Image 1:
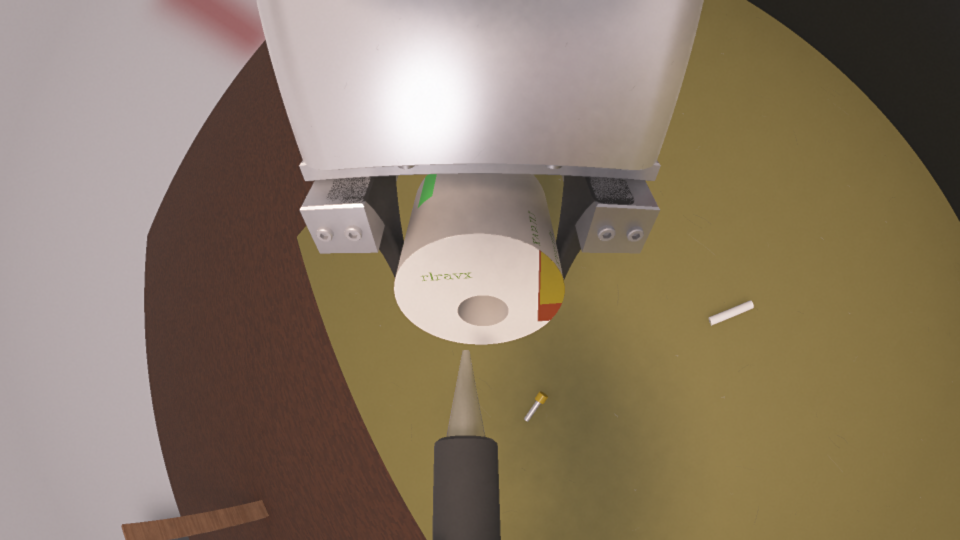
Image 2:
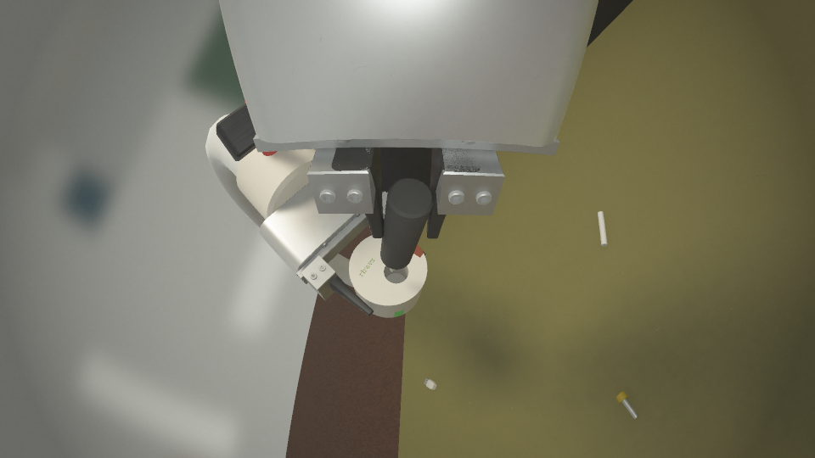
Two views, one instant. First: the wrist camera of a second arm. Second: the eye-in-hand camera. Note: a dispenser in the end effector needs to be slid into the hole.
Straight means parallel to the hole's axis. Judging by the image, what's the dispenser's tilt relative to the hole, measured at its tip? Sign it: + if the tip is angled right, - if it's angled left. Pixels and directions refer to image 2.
-4°

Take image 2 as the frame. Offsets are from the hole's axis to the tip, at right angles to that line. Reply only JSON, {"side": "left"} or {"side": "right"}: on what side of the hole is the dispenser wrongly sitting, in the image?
{"side": "left"}

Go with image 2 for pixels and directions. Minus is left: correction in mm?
3 mm

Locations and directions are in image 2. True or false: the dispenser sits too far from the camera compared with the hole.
False

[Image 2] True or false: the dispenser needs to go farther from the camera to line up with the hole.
True
